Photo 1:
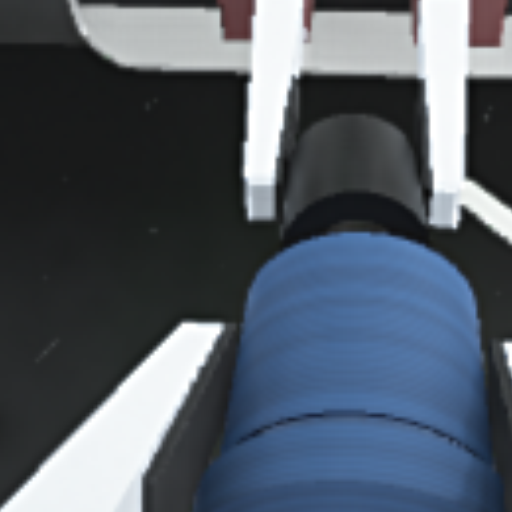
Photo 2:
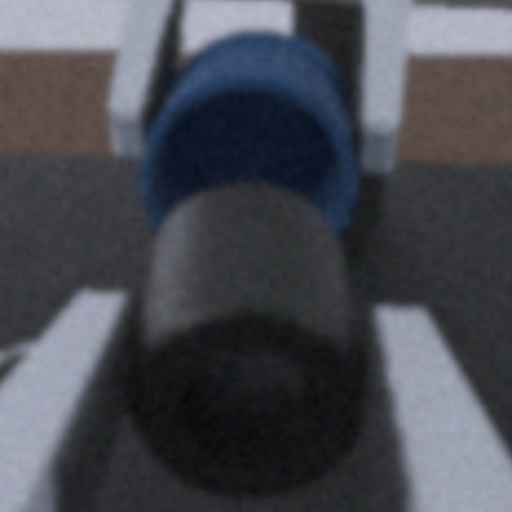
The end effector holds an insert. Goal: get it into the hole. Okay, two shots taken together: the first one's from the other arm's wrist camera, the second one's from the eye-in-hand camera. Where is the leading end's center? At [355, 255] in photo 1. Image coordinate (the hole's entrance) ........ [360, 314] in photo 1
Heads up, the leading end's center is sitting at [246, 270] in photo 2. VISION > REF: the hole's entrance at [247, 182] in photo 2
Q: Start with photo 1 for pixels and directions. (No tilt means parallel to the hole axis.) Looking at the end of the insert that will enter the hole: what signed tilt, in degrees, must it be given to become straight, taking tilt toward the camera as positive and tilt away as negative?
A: -9°
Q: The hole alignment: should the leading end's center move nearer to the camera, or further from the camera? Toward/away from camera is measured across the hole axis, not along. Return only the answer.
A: nearer
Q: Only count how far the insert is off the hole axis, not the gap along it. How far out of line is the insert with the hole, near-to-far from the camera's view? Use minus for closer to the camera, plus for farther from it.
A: +5 mm
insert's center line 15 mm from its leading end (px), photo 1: [353, 193]
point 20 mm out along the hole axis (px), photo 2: [236, 243]
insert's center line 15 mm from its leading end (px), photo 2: [246, 358]
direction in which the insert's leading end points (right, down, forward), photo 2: [0.06, -0.38, 0.92]
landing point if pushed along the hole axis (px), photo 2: [253, 224]
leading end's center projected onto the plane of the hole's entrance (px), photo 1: [352, 343]
